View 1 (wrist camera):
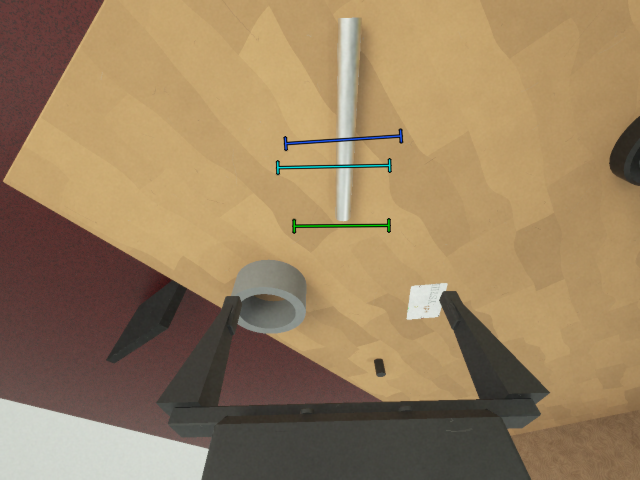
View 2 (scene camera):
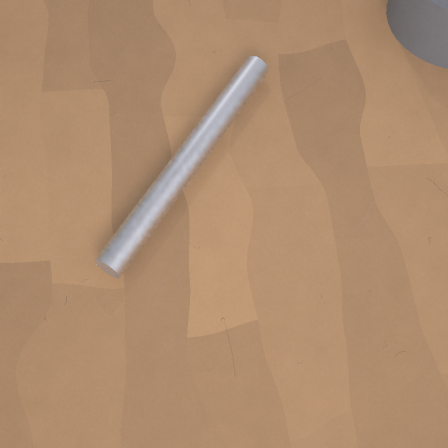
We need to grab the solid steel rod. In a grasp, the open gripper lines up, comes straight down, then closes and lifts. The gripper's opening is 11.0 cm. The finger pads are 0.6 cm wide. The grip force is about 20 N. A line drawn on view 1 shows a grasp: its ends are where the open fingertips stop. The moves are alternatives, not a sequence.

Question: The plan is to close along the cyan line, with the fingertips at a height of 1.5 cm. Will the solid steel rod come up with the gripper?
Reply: No

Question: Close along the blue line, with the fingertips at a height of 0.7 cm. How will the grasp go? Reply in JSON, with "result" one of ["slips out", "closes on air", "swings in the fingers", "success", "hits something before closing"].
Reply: {"result": "success"}
